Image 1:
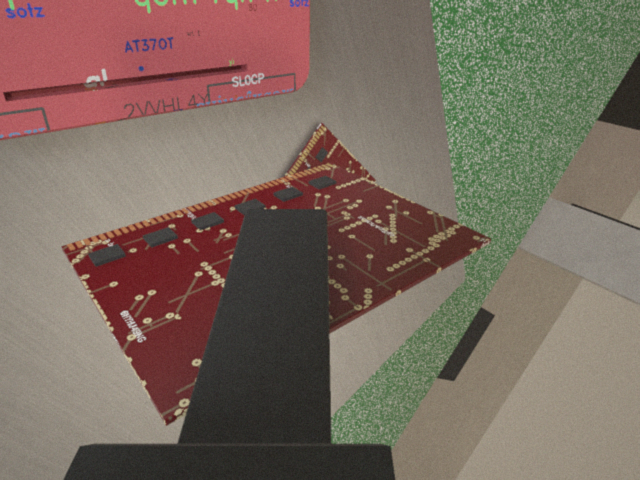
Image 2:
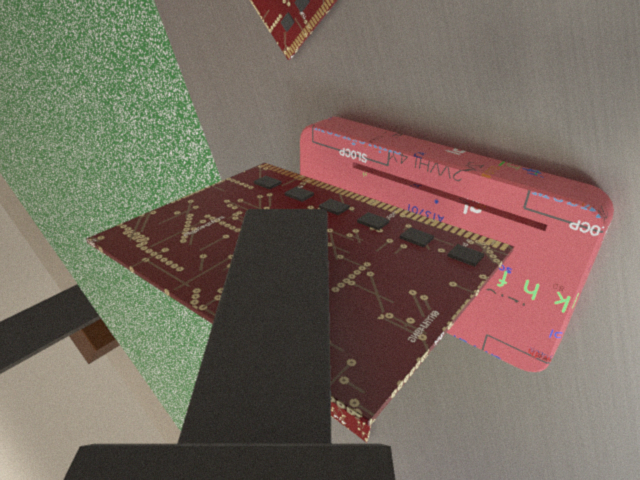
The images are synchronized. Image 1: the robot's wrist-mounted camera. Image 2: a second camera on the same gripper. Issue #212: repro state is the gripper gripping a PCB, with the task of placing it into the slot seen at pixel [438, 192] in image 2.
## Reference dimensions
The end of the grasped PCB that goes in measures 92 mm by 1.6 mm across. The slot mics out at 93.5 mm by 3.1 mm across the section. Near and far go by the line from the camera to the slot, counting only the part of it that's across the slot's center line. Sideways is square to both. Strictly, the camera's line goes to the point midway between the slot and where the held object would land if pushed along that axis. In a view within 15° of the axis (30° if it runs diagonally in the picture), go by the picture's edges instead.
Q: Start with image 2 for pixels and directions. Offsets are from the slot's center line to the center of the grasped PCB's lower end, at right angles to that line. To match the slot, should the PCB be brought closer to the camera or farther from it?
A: Farther

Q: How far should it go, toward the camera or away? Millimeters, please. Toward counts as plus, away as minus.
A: -21.3 mm

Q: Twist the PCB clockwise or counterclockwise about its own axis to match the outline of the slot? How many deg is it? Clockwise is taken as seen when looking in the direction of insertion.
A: 1 degree clockwise
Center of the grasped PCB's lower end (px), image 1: x=218, y=199
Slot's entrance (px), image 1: x=143, y=80
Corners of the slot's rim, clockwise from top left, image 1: x=6, y=91, x=245, y=64, x=245, y=71, x=9, y=101
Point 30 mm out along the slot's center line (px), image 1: x=174, y=96
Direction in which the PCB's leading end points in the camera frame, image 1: [-0.62, -0.42, 0.66]
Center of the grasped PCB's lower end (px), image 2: x=369, y=199
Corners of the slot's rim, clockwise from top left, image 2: x=354, y=162, x=545, y=224, x=543, y=230, x=353, y=168
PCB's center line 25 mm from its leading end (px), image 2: x=319, y=230
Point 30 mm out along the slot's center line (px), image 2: x=404, y=218
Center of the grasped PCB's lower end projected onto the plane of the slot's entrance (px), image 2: x=457, y=143
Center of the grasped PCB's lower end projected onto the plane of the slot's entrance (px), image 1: x=142, y=143
